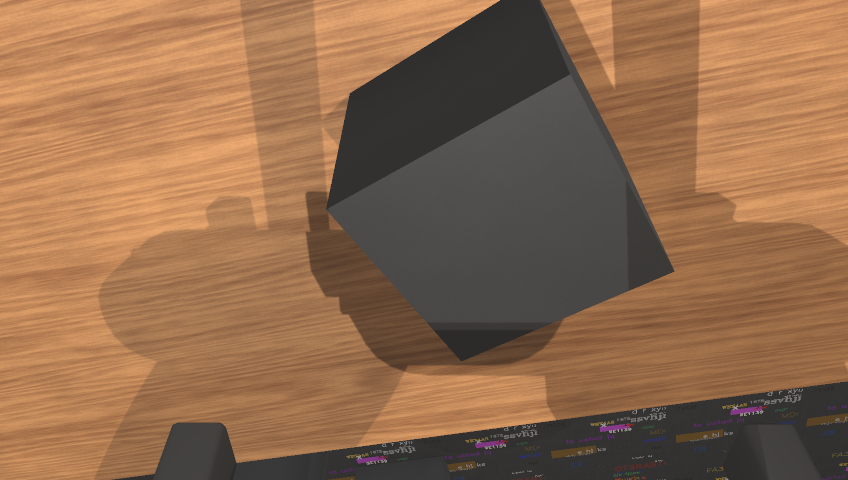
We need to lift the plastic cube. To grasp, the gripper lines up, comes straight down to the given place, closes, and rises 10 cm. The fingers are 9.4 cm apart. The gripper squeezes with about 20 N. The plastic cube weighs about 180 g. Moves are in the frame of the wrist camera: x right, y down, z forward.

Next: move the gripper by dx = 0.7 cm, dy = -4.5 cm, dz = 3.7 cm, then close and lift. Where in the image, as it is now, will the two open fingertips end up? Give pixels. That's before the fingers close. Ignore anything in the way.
(306, 213) and (689, 214)

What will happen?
It's held firmly, and lifts cleanly.

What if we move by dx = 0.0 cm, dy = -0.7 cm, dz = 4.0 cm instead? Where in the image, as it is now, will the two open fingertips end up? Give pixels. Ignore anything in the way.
(279, 366) and (655, 367)

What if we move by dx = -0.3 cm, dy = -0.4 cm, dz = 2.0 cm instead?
(246, 396) and (675, 397)
